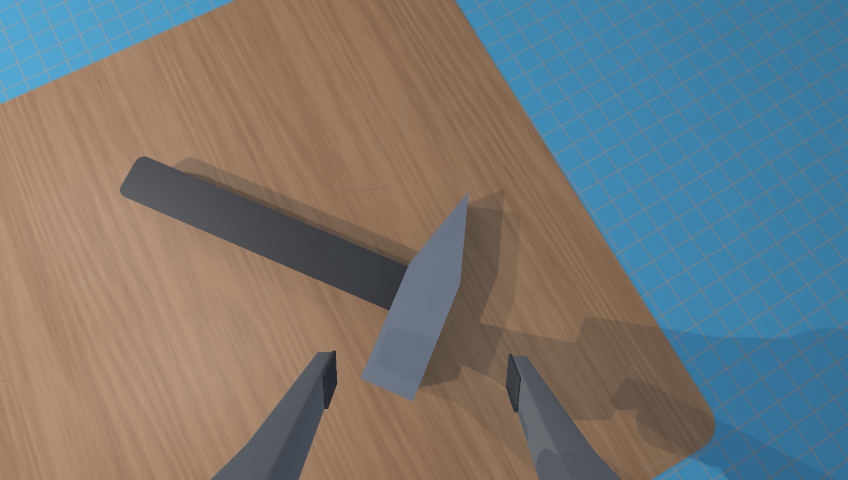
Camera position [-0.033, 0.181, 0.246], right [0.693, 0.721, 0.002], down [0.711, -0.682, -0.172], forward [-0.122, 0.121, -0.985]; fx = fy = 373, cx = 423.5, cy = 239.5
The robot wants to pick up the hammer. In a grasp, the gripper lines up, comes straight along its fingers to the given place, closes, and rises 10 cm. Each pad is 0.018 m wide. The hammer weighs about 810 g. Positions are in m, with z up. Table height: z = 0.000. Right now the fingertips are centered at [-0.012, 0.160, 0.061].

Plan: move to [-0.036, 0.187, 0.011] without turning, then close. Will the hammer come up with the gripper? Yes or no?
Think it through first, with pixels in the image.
Open fingertips: [363, 293] and [492, 296]
Their height above the table: 0.011 m
Way in: a finger hits the hammer at [359, 297].
Answer: No
